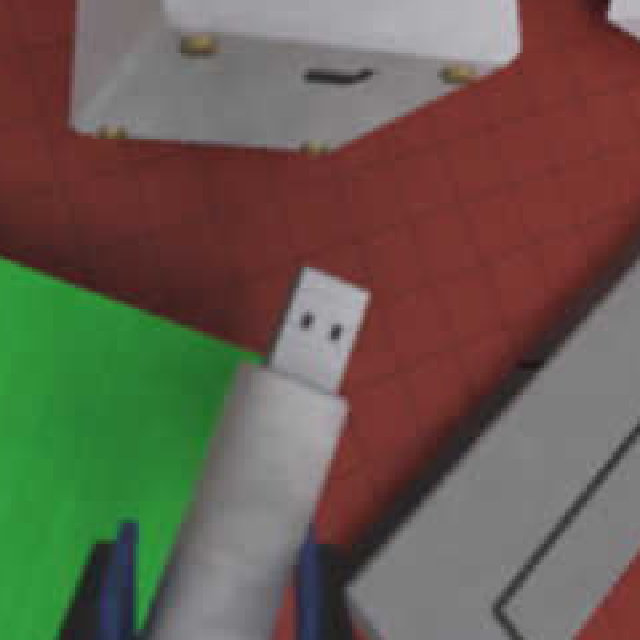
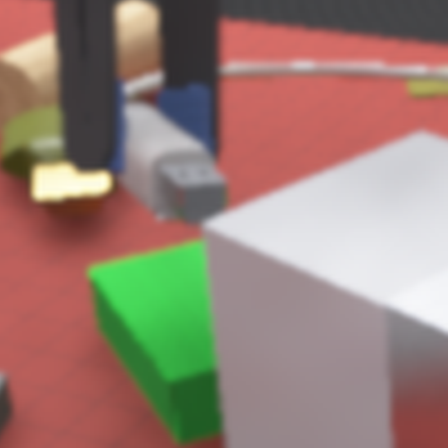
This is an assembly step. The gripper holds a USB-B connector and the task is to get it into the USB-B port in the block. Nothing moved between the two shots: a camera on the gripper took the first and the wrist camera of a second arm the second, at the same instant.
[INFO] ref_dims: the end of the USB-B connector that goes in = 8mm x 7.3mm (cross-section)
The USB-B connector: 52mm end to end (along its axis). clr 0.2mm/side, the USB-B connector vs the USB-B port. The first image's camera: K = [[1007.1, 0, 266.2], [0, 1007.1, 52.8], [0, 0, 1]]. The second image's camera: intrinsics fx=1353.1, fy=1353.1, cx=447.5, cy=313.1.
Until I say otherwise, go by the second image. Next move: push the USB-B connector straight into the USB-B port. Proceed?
No. Swing the USB-B connector's back end 7° toward the bottom of the picture and 20° nearer to the camera, pivoting on its leading end. Roll it 8° clockwise, as seen from its back end. Move the USB-B connector 2 mm toward the bottom of the picture and 1 mm nearer to the camera. Then push it straight in.
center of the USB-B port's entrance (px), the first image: (336, 75)
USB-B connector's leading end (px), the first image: (329, 279)
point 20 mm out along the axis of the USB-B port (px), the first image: (340, 236)
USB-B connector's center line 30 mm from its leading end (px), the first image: (235, 545)
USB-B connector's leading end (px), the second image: (204, 204)
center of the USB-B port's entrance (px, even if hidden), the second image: (301, 256)
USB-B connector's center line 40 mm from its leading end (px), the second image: (137, 146)
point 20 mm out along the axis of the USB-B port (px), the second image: (216, 220)
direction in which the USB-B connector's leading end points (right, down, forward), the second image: [0.46, 0.34, -0.82]
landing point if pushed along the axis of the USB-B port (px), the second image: (309, 249)
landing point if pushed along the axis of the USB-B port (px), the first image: (324, 73)
